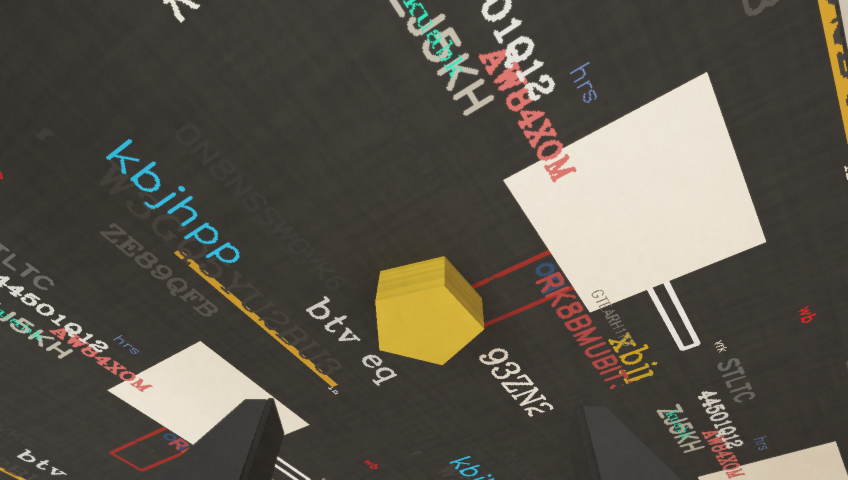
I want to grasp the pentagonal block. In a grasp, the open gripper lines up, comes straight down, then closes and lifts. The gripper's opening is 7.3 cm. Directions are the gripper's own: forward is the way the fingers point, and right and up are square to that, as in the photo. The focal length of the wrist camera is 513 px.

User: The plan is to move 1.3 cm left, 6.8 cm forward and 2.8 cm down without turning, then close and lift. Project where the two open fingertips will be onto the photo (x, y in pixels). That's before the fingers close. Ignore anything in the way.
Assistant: (304, 306) and (490, 309)

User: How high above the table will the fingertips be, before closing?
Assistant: 1.1 cm

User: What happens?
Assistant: It's held firmly, and lifts cleanly.
